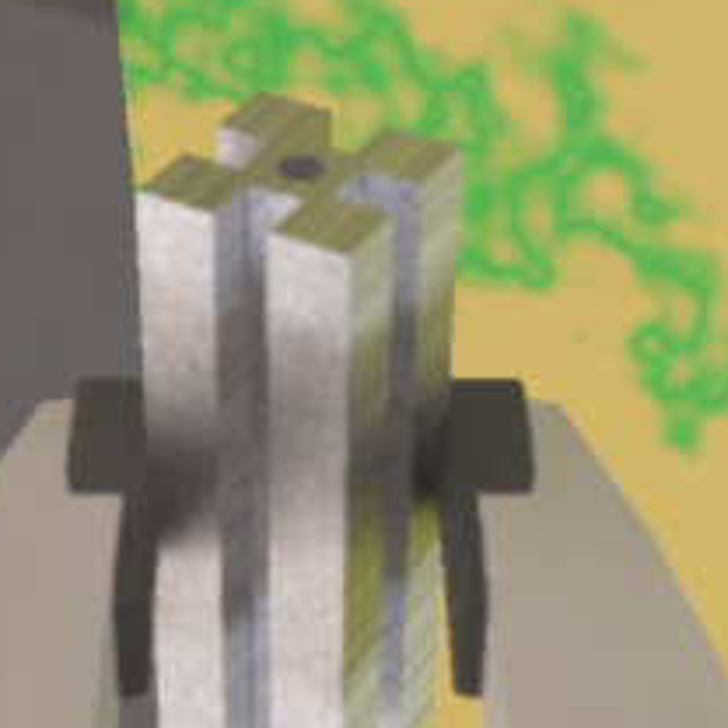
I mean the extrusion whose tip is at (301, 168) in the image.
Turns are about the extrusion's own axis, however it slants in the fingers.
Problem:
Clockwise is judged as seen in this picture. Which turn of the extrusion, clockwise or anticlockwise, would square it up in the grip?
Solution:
Anticlockwise

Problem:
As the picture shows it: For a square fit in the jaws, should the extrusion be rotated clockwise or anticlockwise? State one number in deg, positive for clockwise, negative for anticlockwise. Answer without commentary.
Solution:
-30

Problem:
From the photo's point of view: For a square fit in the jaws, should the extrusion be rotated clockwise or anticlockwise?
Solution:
Anticlockwise

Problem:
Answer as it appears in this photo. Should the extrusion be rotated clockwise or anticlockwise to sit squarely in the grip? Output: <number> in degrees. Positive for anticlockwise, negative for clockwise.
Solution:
+30
